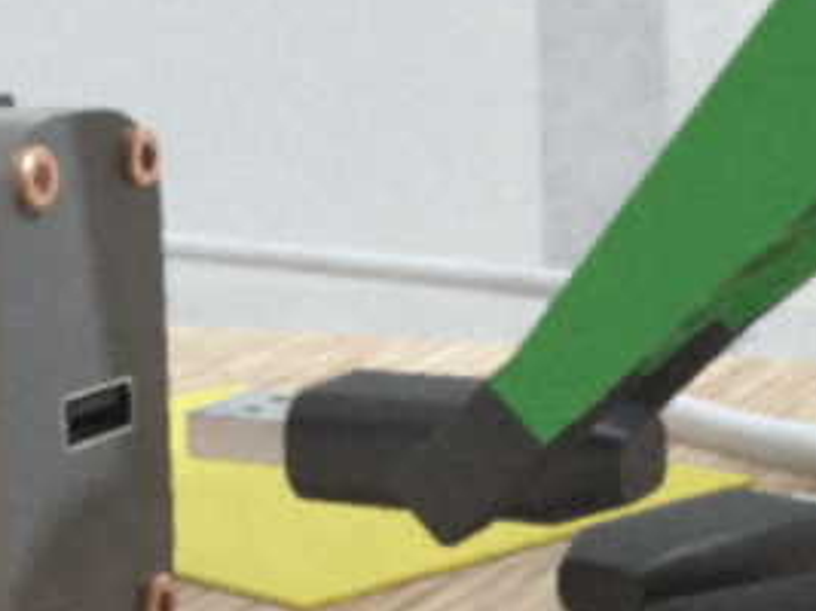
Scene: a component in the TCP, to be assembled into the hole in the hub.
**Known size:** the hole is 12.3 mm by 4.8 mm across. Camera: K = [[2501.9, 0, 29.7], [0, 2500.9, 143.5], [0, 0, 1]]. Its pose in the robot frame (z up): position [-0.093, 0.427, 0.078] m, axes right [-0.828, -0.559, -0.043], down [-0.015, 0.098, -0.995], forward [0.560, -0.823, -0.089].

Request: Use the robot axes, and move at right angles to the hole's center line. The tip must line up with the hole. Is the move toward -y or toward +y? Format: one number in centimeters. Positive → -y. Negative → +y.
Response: 0.0
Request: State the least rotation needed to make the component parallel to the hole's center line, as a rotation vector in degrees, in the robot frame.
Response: [0, 0, 0]
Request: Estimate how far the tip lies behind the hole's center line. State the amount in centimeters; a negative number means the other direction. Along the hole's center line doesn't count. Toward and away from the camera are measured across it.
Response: 0.0
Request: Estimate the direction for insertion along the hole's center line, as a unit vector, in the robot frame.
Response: [1.00, 0.00, 0.00]
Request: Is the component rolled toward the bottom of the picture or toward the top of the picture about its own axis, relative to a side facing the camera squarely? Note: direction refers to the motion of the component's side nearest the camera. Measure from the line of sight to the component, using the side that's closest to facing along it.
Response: Down
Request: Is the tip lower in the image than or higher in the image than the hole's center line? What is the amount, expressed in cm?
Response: 0.0 cm
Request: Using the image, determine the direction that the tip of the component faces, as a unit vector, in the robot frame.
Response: [1.00, 0.00, 0.00]
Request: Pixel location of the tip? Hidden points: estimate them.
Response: [215, 422]
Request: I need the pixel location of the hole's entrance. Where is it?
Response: [98, 413]
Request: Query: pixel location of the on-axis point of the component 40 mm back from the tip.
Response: [613, 458]
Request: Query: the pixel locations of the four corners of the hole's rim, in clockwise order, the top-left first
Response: [63, 401], [130, 378], [132, 425], [65, 449]
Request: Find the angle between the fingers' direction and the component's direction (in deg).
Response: 45 deg
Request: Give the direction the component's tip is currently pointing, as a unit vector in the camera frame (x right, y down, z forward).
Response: [-0.83, -0.01, 0.56]
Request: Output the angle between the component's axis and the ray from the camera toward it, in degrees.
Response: 60 deg
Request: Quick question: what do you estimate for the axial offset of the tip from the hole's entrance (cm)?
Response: 1.3 cm
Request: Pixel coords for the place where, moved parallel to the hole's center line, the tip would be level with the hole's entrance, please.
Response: [98, 412]
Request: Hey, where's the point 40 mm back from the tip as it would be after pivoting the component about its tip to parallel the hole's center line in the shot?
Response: [613, 458]
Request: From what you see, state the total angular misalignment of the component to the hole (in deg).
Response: 0 deg
